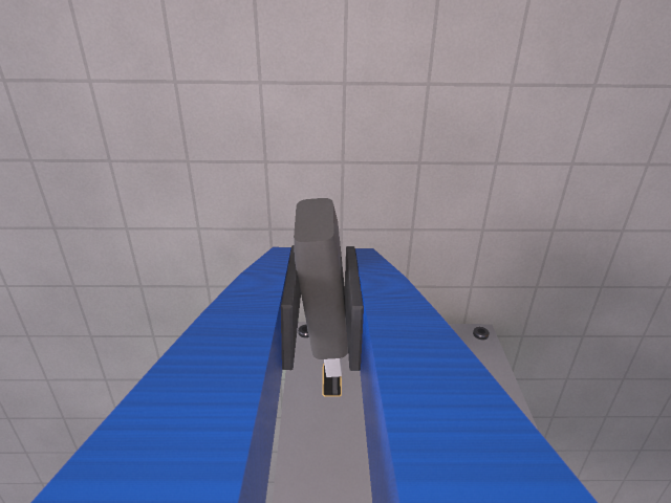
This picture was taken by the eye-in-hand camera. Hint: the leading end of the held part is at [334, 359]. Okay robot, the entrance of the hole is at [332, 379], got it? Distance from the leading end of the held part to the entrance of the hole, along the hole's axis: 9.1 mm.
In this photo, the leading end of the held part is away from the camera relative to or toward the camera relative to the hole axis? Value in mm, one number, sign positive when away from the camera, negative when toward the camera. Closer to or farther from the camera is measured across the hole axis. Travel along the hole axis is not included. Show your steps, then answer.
Tip at [334, 359], hole at [332, 379]
Gap along the axis ≈ 9.1 mm
Pushed straight in, it lands at [333, 381]
Its miss has a component of 2.3 px toward the camera
Scale that way ≈ 2.54 px/mm
Offset = 2.3 / 2.54 = 0.9 mm
Final answer: -0.9
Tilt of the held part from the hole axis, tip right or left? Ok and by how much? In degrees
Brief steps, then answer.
Tip at [334, 359]
50 mm back along its center line: [314, 223]
If it were straight, that would be at [339, 206]
The difference has a component of 23.7 px left
At about 4.35 px/mm, that's 23.7 / 4.35 = 5.4 mm
Its back end leans asin(5.4 / 50) = 6° that way, so its tip points right
Final answer: Right, 6°
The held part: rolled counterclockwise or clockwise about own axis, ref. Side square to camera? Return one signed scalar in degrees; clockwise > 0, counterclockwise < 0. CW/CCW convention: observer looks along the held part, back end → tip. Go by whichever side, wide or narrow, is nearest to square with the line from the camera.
6
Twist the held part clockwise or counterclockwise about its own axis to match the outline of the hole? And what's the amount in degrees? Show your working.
Across its tip, its midline runs from [326, 360] to [341, 359]
Matched to the hole, that would run from [326, 360] to [341, 359]
So it's rolled about 0°
Final answer: 0°
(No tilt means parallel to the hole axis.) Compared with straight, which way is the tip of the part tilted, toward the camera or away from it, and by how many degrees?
Away from the camera, 8°
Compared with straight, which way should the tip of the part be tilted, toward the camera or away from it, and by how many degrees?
Toward the camera, 8°
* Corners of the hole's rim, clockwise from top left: [323, 363], [339, 364], [340, 395], [323, 395]
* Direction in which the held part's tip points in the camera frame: [0.09, 0.77, 0.64]
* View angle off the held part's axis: 37°
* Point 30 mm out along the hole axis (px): [334, 300]
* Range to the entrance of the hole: 15.0 cm
